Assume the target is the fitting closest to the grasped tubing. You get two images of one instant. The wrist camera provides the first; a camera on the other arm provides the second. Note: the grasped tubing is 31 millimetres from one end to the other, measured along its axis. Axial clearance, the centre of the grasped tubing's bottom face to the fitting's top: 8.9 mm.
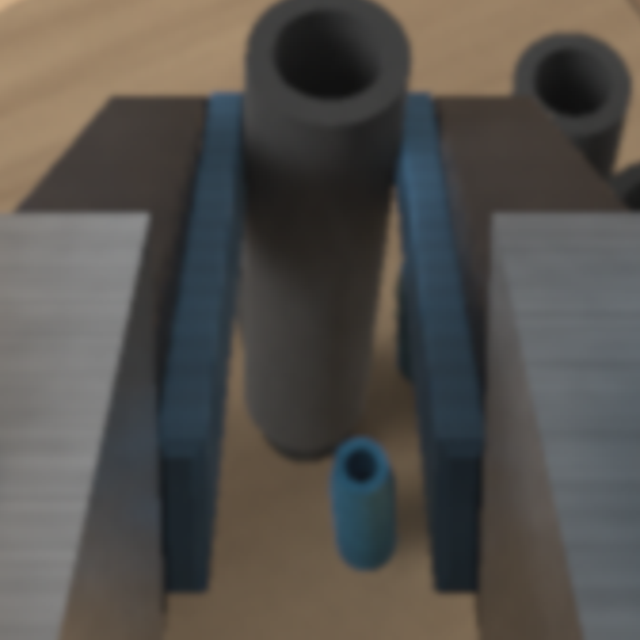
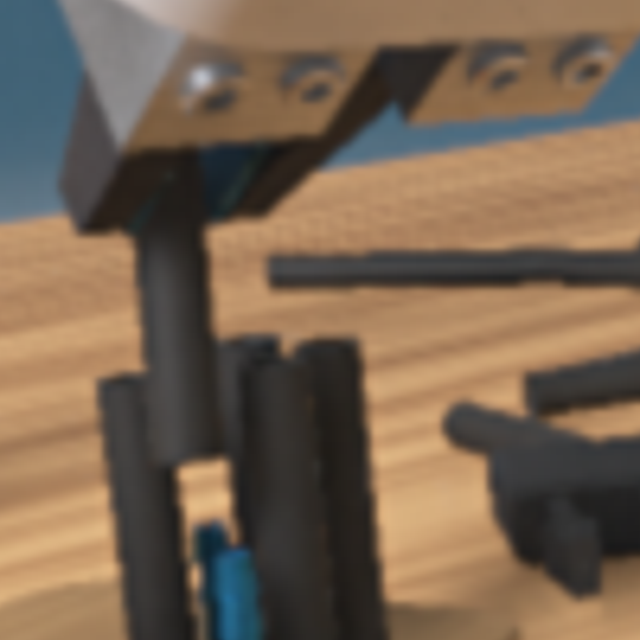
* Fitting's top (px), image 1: (360, 465)
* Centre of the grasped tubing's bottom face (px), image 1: (305, 392)
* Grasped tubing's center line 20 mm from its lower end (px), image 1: (318, 201)
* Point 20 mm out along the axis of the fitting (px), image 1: (351, 335)
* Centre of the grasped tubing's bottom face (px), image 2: (188, 461)
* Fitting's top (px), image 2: (233, 554)
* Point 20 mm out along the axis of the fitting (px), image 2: (208, 335)
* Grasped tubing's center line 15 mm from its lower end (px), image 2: (174, 291)
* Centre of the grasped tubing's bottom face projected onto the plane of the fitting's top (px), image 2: (199, 558)
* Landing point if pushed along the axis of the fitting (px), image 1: (312, 445)

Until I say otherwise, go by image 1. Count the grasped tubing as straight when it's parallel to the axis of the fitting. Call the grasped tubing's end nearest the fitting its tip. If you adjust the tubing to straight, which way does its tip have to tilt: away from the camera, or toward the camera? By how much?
Away from the camera, 4.1 degrees

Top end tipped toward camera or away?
away

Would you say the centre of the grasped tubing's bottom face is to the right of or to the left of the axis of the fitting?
Left

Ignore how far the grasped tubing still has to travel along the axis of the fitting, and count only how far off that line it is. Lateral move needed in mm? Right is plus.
3 mm

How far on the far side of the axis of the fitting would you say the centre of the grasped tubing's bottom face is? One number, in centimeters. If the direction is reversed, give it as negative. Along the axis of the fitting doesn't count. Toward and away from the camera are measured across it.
+0.1

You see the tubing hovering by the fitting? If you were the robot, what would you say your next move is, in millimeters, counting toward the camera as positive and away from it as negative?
+1 mm

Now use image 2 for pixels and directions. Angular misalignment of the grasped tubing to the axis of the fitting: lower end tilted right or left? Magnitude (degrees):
2.0 degrees left

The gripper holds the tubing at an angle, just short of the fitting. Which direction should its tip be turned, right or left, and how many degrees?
Right, 2.0 degrees

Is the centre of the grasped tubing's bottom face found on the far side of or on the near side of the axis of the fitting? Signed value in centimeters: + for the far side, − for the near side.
0.0
